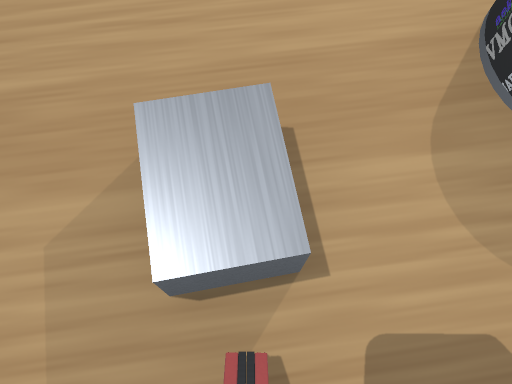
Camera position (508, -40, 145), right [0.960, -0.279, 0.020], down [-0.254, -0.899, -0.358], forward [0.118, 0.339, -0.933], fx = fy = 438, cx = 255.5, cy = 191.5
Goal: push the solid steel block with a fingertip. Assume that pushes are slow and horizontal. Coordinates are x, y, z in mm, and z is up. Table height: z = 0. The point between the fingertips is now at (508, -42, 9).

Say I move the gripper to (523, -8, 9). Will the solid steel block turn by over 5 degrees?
Yes.

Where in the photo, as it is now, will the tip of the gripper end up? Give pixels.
(261, 241)

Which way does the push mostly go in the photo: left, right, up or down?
up

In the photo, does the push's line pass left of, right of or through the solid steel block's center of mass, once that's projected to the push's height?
Right of it

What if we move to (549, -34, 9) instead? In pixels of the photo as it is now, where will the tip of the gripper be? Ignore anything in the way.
(369, 299)

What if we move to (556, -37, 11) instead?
(398, 303)

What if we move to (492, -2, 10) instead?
(164, 249)

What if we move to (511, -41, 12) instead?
(254, 360)

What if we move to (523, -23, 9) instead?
(278, 290)
